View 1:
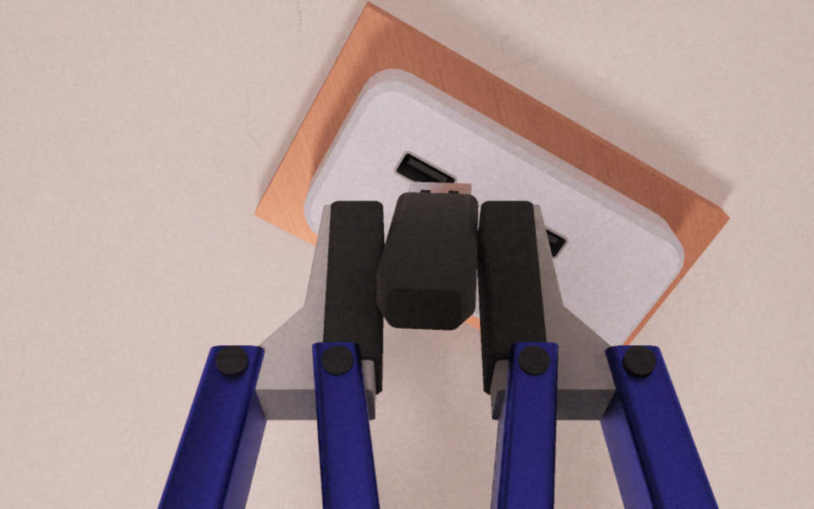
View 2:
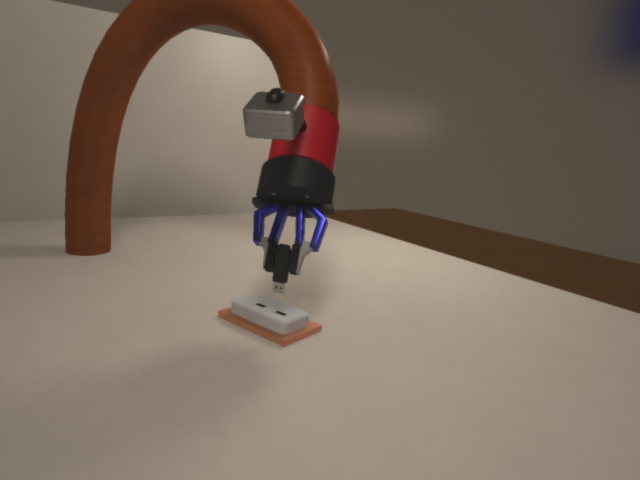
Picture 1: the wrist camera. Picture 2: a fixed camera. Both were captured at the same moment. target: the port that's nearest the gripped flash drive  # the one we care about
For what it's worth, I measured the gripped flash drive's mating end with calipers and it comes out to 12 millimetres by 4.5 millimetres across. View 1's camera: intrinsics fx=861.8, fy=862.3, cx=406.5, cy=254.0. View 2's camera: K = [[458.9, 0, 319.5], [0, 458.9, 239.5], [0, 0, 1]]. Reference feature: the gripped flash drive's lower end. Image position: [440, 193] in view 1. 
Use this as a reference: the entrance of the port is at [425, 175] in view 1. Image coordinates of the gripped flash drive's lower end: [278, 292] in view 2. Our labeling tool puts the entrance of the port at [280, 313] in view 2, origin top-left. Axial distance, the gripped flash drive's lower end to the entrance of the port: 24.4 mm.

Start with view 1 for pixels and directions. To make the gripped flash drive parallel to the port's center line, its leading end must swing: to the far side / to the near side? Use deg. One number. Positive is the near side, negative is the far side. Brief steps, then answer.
If it were straight, the gripped flash drive would be seen about 21° from end-on
It's seen about 19° from end-on
Its rear end leans 21 - 19 = 2° to the near side, so its leading end points to the far side
So: 2
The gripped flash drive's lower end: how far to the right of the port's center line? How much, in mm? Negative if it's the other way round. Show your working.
Leading end at [440, 193], port at [425, 175]
Gap along the axis ≈ 24.4 mm
Pushed straight in, it lands at [437, 152]
Its miss has a component of 12.8 px right
Scale that way ≈ 4.51 px/mm
Offset = 12.8 / 4.51 = 2.8 mm
So: 2.8
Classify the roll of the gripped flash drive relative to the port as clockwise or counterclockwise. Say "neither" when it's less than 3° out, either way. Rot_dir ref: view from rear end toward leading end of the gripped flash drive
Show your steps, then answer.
Across its leading end, its midline runs from [410, 192] to [471, 194]
Matched to the port, that would run from [414, 177] to [467, 208]
So it's rolled about 30° counterclockwise
So: counterclockwise
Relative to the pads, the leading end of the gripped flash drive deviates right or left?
right
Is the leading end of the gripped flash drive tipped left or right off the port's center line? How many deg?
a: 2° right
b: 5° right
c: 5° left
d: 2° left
b
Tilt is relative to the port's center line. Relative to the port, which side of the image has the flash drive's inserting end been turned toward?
Right
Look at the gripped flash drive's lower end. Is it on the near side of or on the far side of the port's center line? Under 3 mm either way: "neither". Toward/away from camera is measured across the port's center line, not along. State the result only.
near side
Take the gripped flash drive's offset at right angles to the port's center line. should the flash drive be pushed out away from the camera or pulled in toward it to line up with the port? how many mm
pushed out away from the camera, 5.0 mm
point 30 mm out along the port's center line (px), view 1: [428, 229]
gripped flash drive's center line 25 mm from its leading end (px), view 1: [433, 241]
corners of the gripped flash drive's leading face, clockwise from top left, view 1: [410, 181], [471, 183], [471, 205], [410, 203]
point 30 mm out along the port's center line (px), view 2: [282, 285]
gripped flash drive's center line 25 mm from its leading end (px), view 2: [281, 269]
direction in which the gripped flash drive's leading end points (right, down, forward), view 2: [-0.14, 0.95, 0.26]
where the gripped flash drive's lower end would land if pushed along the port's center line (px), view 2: [277, 314]
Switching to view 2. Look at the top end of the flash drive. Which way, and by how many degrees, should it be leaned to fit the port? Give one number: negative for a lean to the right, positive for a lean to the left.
+4°
